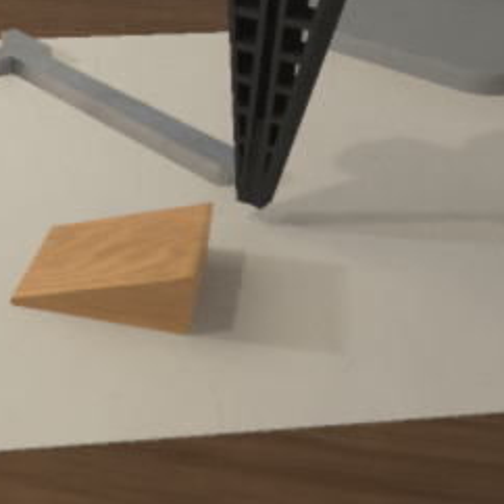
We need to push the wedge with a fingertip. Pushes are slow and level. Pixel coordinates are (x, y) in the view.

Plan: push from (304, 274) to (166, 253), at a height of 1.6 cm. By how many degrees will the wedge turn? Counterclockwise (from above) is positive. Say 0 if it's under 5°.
0
